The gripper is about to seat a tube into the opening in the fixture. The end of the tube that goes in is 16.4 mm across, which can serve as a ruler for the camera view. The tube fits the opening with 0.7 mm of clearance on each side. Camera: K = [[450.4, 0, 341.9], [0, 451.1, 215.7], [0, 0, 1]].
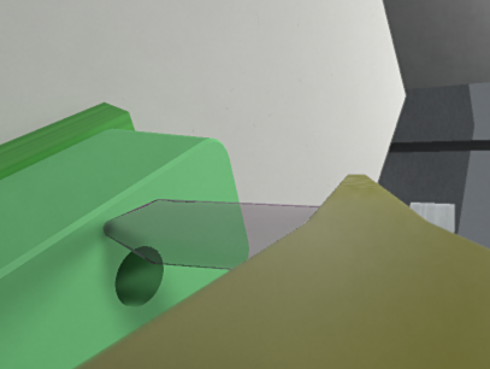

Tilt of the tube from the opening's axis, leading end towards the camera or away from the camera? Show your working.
Leading end at [108, 228]
30 mm back along its center line: [215, 234]
If it were straight, that would be at [203, 247]
The difference has a component of 9.3 px away from the camera
At about 2.56 px/mm, that's 9.3 / 2.56 = 3.6 mm
Its back end leans asin(3.6 / 30) = 7° that way, so its leading end points towards the camera
Answer: towards
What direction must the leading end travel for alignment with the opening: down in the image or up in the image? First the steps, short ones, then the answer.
Leading end at [108, 228], opening at [140, 276]
Gap along the axis ≈ 0.5 mm
Pushed straight in, it lands at [107, 228]
Its miss has a component of 40.2 px up in the image
Scale that way ≈ 3.74 px/mm
Offset = 40.2 / 3.74 = 10.7 mm
Answer: down
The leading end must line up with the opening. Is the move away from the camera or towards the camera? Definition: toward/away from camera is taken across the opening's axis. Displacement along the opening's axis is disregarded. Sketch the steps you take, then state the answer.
Leading end at [108, 228], opening at [140, 276]
Gap along the axis ≈ 0.5 mm
Pushed straight in, it lands at [107, 228]
Its miss has a component of 46.2 px towards the camera
Scale that way ≈ 2.83 px/mm
Offset = 46.2 / 2.83 = 16.3 mm
Answer: away
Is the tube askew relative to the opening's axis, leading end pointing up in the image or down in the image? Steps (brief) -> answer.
Leading end at [108, 228]
30 mm back along its center line: [215, 234]
If it were straight, that would be at [203, 247]
The difference has a component of 15.5 px up in the image
At about 4.2 px/mm, that's 15.5 / 4.2 = 3.7 mm
Its back end leans asin(3.7 / 30) = 7° that way, so its leading end points down in the image
Answer: down
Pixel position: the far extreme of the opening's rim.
[161, 280]
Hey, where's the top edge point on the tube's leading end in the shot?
[110, 220]
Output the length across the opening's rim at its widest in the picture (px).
64
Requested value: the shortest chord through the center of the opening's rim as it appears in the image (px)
45
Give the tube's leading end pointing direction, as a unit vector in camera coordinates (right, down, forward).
[-0.98, -0.05, 0.21]
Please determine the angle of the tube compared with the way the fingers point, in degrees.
78
